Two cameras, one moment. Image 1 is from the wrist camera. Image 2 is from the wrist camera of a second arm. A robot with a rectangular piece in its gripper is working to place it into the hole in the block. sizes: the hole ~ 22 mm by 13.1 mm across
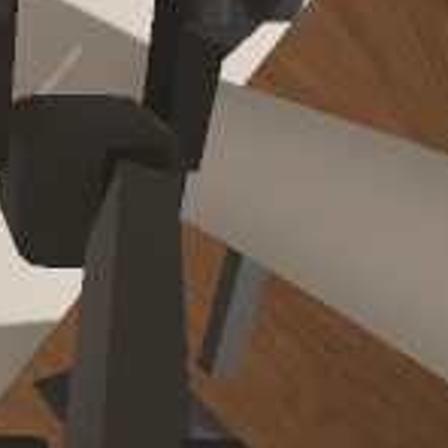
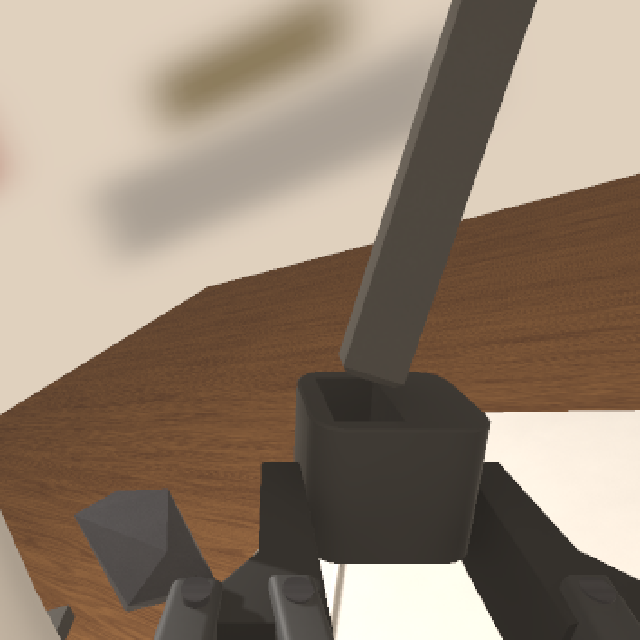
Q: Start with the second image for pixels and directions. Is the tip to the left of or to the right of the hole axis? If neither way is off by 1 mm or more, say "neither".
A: Right

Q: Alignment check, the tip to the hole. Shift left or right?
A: Left

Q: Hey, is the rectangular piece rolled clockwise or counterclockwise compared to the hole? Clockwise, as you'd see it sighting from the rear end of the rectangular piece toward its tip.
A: Clockwise

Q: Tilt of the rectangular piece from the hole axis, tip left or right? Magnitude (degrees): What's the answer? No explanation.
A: 13° left

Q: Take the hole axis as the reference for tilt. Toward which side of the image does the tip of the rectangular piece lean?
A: Left

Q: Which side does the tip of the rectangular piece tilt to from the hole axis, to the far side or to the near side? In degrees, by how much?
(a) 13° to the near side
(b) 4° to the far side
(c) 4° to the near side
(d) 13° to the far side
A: a

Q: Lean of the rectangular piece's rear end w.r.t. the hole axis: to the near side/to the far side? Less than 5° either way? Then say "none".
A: Far side
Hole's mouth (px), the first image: (130, 199)
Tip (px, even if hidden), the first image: (131, 207)
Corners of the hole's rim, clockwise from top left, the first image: (105, 147), (171, 148), (154, 249), (92, 248)
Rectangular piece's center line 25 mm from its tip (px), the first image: (128, 275)
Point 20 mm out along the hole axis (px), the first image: (161, 237)
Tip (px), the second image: (366, 373)
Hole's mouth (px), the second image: (356, 397)
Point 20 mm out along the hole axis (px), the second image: (364, 301)
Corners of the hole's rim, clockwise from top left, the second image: (315, 378), (373, 378), (405, 421), (334, 421)
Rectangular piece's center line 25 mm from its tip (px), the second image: (406, 250)
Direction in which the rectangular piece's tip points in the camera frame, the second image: [-0.27, 0.95, 0.17]
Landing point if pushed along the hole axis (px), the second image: (363, 398)
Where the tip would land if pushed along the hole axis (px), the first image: (123, 198)

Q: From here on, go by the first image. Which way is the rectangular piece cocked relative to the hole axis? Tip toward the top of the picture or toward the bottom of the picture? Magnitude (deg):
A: 9° up
